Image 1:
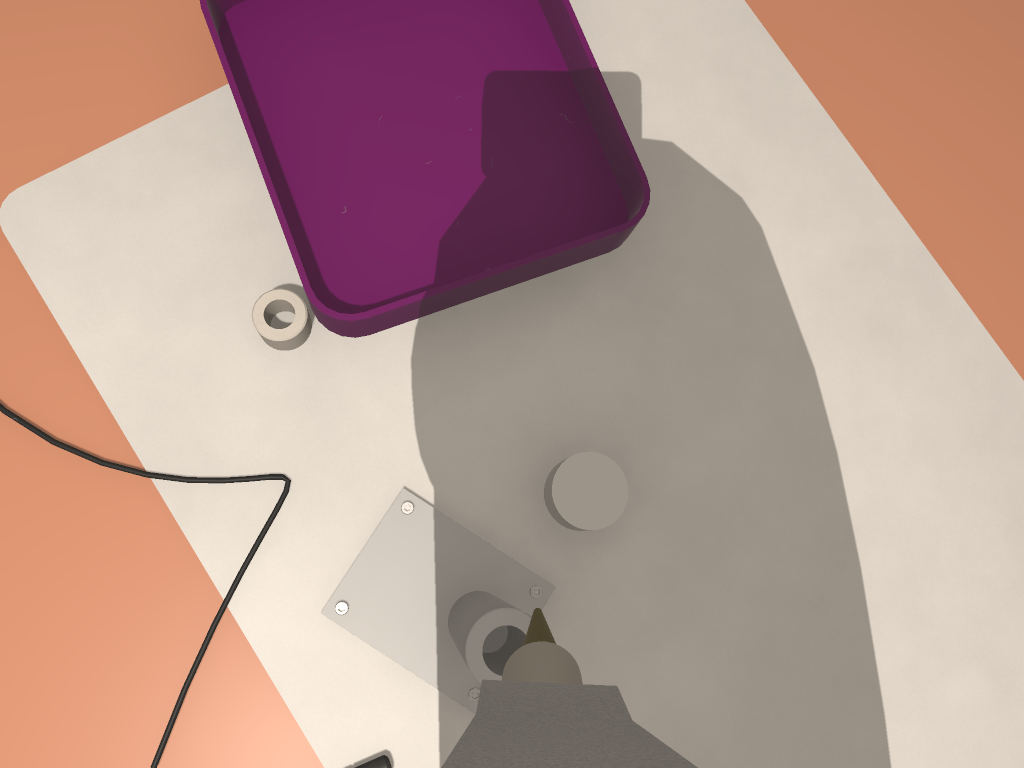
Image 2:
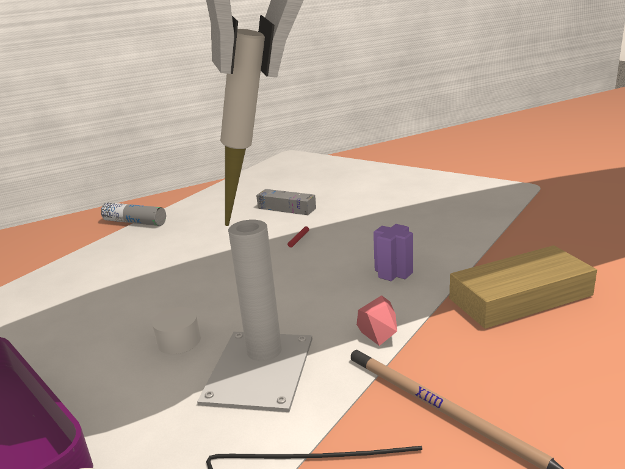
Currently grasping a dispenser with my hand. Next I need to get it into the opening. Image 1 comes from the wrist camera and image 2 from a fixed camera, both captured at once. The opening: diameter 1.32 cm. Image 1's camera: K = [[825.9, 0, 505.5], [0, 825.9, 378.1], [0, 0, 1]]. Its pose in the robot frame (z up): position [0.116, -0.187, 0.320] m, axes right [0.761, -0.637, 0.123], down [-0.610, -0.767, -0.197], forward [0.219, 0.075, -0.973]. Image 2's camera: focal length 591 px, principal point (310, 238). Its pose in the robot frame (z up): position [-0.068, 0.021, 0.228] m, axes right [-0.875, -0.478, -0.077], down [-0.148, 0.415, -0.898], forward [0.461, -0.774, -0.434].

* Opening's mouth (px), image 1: (506, 650)
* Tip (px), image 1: (537, 612)
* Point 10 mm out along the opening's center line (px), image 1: (511, 655)
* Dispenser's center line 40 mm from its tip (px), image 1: (540, 662)
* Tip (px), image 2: (226, 225)
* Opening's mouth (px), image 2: (247, 227)
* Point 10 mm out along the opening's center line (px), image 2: (245, 211)
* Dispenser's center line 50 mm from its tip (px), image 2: (235, 144)
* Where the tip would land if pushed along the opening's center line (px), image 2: (227, 225)
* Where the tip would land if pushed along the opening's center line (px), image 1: (537, 611)

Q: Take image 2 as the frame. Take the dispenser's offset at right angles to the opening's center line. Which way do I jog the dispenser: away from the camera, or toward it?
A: toward

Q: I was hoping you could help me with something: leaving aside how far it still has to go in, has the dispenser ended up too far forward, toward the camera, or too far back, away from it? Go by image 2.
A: back

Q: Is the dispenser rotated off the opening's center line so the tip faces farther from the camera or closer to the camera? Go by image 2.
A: Farther

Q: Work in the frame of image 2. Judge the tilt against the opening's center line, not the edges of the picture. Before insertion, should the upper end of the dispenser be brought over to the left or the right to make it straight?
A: left
